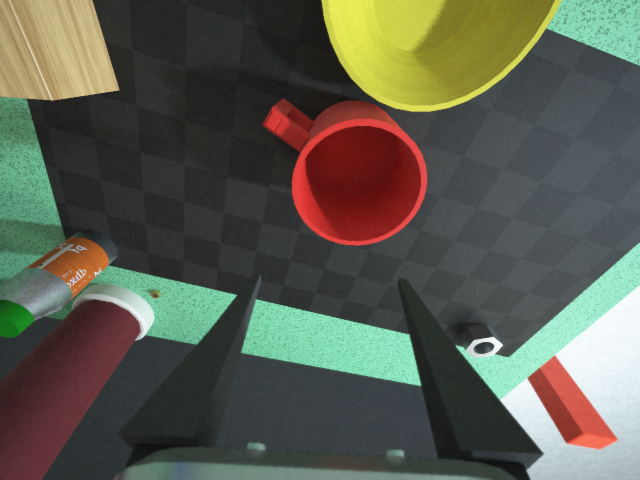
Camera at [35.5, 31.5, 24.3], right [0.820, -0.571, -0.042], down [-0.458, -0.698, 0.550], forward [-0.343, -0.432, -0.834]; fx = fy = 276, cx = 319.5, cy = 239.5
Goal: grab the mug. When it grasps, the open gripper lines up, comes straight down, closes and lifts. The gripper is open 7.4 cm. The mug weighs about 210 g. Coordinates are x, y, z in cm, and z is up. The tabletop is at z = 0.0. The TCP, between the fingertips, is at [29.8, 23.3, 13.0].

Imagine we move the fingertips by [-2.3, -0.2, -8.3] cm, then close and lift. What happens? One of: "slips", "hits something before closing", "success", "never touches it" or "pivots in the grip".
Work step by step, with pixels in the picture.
Open fingertips: [263, 223] and [353, 225]
Their height above the table: 4.7 cm
Way in: a finger hits the mug at [356, 244].
Answer: hits something before closing

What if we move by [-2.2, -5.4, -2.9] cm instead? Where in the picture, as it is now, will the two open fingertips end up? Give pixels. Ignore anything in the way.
[296, 310] and [396, 313]

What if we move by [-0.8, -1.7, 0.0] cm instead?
[269, 301] and [398, 304]

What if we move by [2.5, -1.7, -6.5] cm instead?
[321, 220] and [422, 222]

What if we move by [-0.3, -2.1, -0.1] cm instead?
[280, 301] and [408, 305]
